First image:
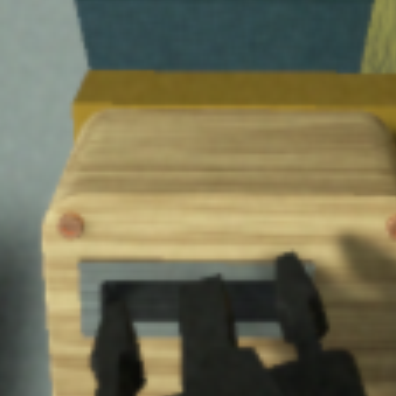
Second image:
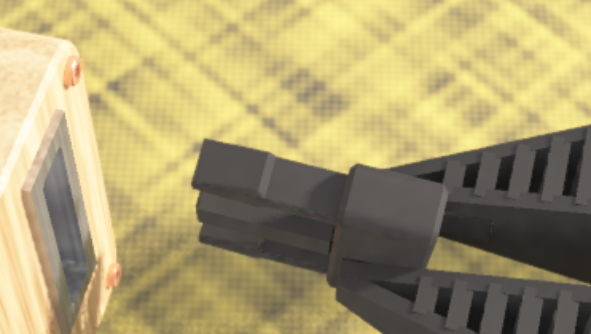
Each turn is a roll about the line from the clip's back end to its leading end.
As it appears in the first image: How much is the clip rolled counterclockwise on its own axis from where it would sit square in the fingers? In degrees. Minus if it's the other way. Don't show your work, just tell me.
15.5
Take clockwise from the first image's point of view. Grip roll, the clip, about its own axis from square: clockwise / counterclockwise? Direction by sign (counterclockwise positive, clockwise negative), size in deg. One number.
15.5
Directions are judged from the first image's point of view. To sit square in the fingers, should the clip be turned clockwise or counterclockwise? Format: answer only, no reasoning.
clockwise
